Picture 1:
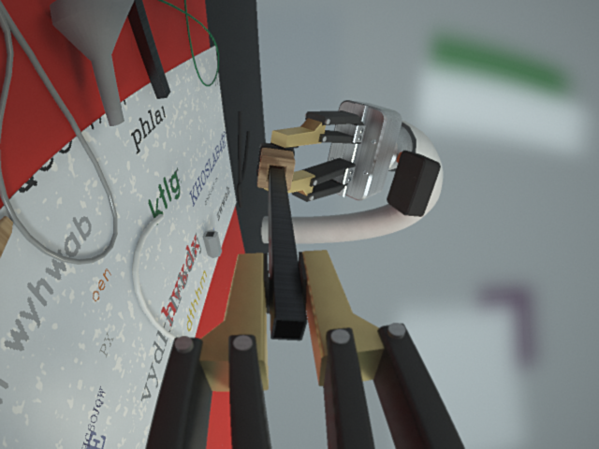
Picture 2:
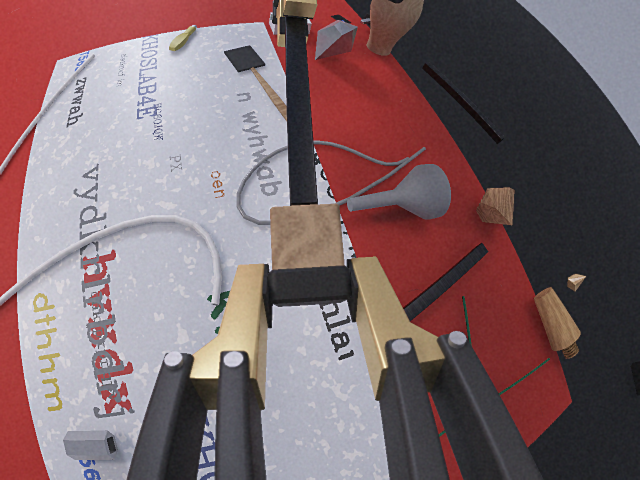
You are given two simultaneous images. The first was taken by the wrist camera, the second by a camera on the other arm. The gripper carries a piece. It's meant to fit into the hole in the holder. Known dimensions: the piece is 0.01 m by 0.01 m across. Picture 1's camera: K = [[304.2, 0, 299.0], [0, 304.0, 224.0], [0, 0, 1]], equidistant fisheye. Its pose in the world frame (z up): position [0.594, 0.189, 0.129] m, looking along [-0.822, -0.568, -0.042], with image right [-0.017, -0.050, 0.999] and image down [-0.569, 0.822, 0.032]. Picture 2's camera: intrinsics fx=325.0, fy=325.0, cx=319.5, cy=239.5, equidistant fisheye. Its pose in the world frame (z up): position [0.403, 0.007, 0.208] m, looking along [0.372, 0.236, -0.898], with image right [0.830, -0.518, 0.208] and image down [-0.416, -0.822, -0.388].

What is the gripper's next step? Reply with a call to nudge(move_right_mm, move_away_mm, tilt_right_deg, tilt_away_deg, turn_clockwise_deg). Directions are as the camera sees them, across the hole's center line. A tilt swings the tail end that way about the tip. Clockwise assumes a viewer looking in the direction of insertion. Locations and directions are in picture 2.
nudge(0.0, 0.1, 0, 0, 0)

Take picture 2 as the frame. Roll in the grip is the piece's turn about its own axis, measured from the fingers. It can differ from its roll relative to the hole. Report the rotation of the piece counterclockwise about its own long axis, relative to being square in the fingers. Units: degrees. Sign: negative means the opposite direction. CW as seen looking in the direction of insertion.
-10
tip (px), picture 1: (276, 175)
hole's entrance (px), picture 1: (276, 173)
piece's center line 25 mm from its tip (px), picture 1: (277, 189)
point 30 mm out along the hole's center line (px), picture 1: (277, 191)
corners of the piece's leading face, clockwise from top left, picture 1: (270, 167), (284, 169), (282, 183), (267, 181)
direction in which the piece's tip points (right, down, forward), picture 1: [-0.09, -0.49, 0.87]
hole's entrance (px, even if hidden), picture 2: (304, 215)
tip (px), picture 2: (303, 207)
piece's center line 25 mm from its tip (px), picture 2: (300, 148)
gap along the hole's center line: 3 mm
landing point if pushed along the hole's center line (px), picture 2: (304, 215)
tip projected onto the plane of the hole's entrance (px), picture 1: (276, 173)
